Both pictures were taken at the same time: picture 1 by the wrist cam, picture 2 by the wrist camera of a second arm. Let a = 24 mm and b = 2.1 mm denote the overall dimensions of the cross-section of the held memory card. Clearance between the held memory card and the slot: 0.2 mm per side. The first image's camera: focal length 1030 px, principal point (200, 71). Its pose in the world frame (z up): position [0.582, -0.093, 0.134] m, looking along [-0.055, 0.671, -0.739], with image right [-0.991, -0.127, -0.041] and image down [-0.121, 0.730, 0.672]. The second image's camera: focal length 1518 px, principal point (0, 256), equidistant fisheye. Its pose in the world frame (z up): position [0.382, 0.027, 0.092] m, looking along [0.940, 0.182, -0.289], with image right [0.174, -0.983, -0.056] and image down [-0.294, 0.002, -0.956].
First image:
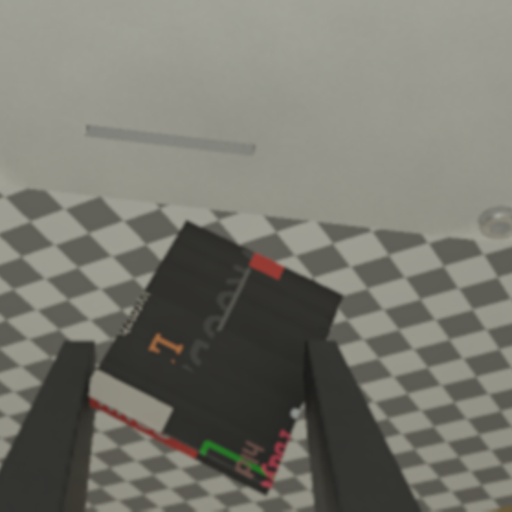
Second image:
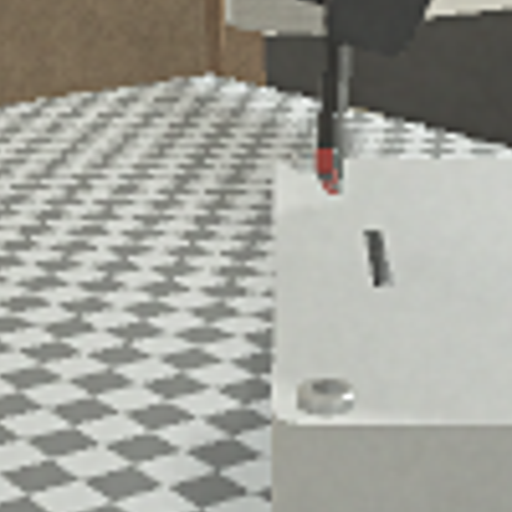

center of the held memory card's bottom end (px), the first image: (262, 260)
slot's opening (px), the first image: (170, 140)
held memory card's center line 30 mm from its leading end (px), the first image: (180, 430)
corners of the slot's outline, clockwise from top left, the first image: (86, 124), (255, 144), (253, 156), (85, 136)
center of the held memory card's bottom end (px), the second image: (328, 183)
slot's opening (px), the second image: (377, 256)
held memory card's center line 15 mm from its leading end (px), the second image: (337, 63)
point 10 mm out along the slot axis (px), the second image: (378, 184)
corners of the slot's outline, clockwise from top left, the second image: (363, 231), (381, 231), (393, 285), (374, 285)
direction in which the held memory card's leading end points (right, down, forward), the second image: [-0.10, 0.99, -0.03]
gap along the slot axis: 13.8 mm
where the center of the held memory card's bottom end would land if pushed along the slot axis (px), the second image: (327, 291)
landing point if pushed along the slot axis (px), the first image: (262, 185)
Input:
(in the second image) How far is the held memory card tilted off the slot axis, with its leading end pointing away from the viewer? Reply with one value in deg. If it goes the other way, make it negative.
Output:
-20
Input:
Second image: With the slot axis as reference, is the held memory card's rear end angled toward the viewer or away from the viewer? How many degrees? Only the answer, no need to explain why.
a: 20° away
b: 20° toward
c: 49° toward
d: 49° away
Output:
a
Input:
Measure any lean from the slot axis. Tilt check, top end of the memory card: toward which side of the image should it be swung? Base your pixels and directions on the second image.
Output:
Left
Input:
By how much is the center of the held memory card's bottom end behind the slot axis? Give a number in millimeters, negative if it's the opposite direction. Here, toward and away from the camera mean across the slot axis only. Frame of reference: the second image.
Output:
-14.9
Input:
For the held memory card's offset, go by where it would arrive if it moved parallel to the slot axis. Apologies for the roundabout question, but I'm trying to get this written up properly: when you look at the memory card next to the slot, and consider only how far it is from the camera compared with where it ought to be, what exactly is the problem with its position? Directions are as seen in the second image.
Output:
It's too close to the camera
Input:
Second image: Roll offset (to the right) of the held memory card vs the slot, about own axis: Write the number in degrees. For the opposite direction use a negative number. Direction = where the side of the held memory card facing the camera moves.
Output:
-6
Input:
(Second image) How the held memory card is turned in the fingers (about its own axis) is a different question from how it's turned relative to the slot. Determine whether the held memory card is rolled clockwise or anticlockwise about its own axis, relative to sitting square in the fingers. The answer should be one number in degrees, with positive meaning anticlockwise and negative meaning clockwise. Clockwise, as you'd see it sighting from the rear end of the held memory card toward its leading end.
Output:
-15
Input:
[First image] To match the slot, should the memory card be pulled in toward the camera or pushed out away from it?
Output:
Pulled in
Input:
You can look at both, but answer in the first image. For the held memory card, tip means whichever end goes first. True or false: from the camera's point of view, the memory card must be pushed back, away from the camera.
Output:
False
